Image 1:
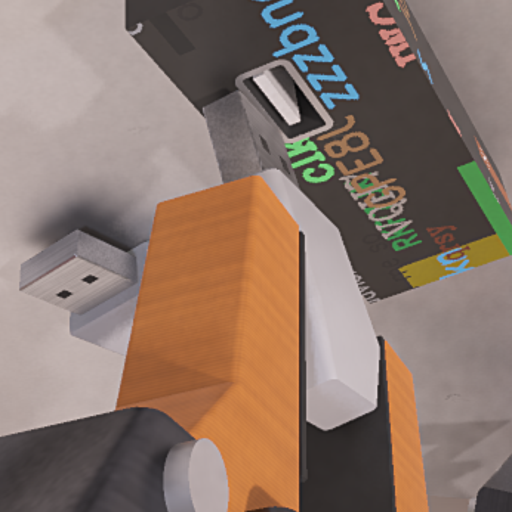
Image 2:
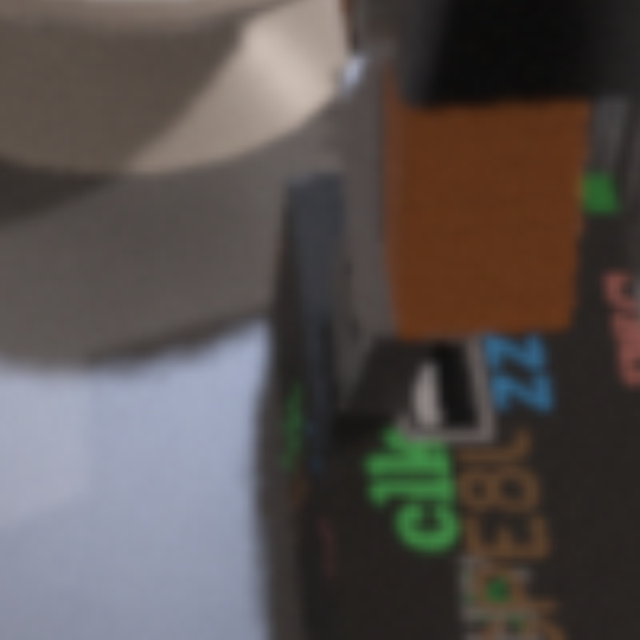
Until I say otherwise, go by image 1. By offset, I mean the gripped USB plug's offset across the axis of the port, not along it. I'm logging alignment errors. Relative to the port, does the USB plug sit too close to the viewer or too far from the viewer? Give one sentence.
It sits too far from the viewer.
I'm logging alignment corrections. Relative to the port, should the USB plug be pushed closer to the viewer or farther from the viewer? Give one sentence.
It should be pushed closer to the viewer.
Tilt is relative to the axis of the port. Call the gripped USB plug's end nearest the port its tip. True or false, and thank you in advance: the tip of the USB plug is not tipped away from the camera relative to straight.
True
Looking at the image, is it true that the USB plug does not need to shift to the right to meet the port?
No
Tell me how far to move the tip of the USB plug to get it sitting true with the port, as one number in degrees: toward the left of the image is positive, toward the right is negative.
-8°
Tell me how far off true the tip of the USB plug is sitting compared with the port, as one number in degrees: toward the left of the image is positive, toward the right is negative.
8°
